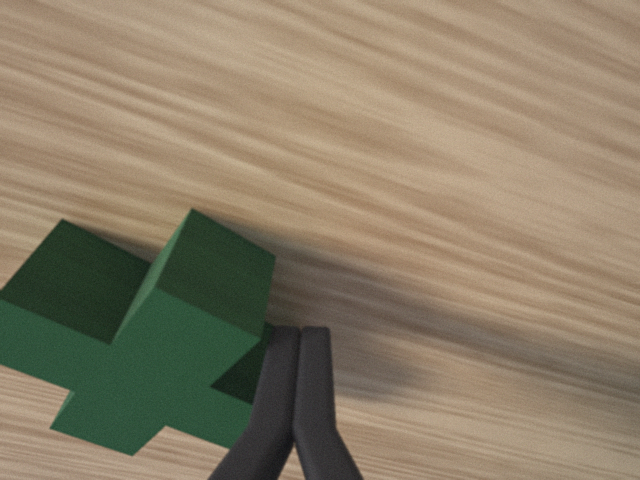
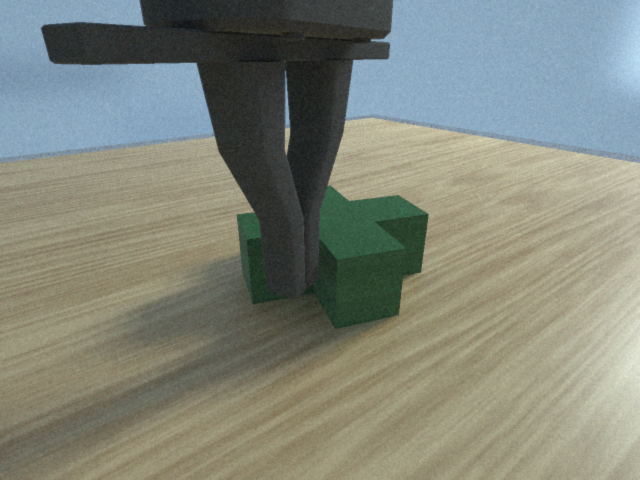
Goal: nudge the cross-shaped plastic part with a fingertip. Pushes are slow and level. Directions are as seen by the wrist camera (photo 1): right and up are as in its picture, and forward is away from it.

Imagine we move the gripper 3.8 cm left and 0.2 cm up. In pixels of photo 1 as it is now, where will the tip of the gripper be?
[166, 333]

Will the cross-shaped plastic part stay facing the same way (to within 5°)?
No

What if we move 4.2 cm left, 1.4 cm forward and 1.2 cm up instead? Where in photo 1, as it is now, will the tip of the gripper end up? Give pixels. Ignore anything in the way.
[169, 292]

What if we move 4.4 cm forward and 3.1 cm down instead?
[306, 395]

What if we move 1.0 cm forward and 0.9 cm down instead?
[303, 364]

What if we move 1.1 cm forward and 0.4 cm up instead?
[303, 320]
